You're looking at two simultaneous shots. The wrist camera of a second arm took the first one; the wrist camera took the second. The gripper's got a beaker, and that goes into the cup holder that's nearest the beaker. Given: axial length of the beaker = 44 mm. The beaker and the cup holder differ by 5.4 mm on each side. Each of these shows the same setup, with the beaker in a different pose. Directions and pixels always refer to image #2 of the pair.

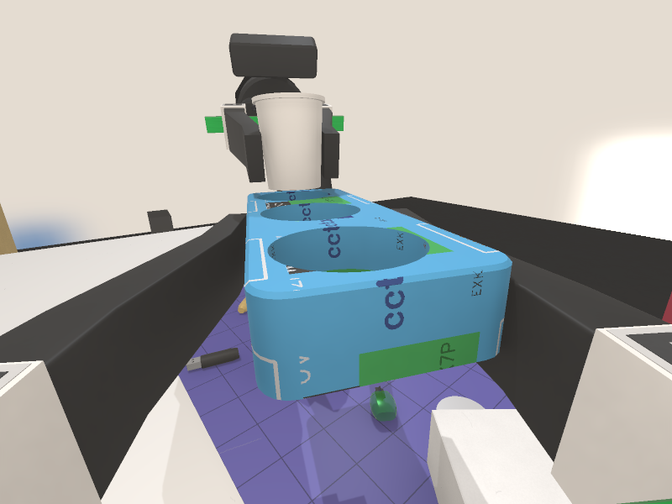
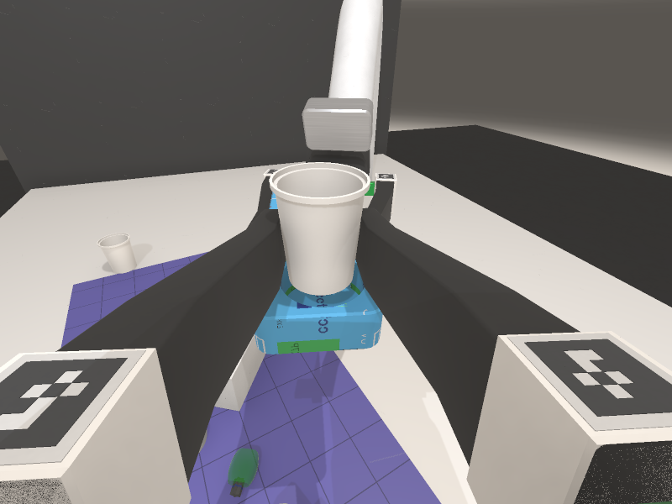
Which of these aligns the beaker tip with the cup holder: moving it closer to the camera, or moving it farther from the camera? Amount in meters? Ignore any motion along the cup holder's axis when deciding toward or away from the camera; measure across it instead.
Farther, 0.0026 m
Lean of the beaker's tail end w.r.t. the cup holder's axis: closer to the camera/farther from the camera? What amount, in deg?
0°

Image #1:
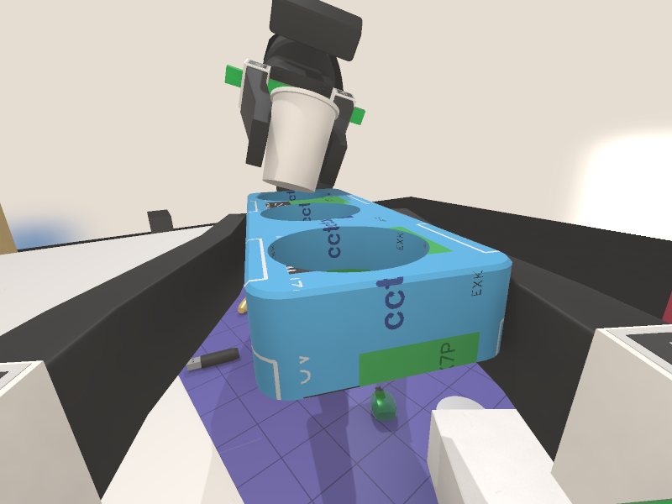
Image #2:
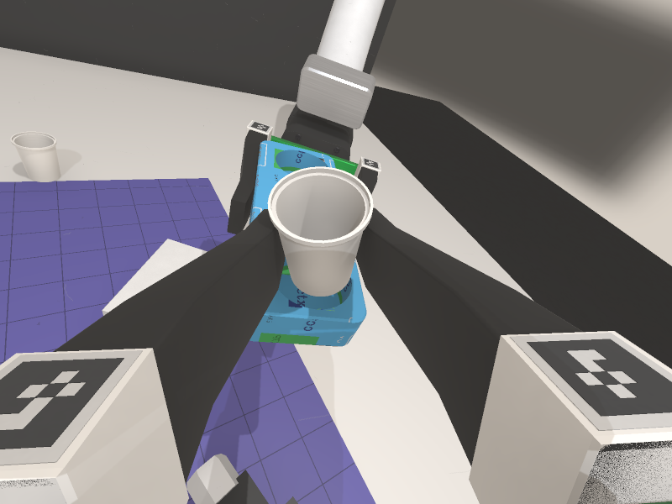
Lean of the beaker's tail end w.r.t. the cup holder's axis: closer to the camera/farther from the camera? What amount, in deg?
Closer, 15°

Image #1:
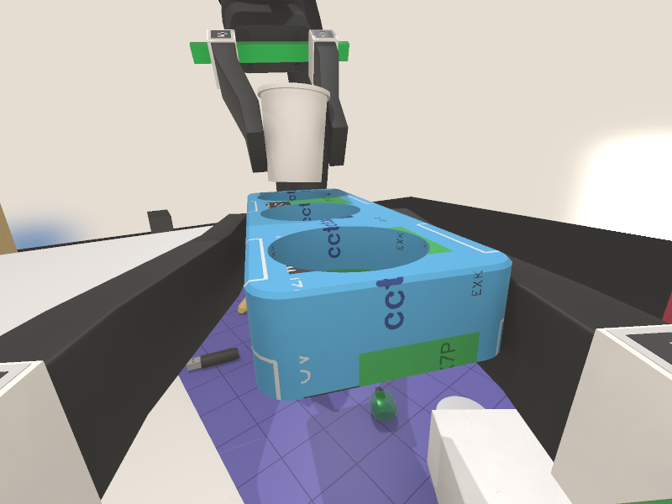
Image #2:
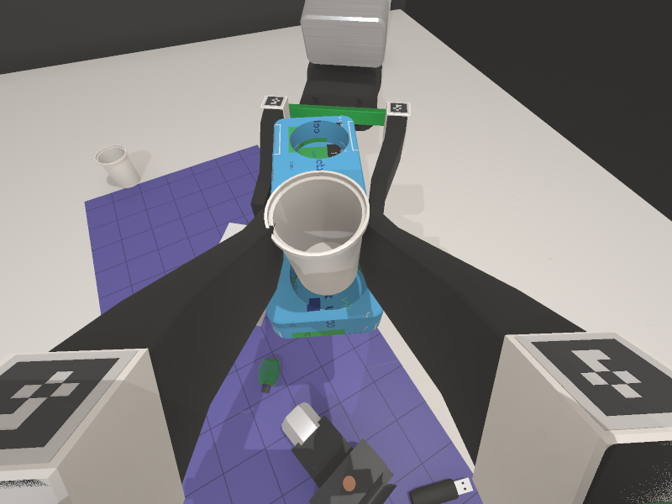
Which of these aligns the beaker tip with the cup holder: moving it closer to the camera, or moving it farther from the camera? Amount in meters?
Farther, 0.0011 m
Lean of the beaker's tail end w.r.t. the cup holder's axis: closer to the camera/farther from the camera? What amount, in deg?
Closer, 4°
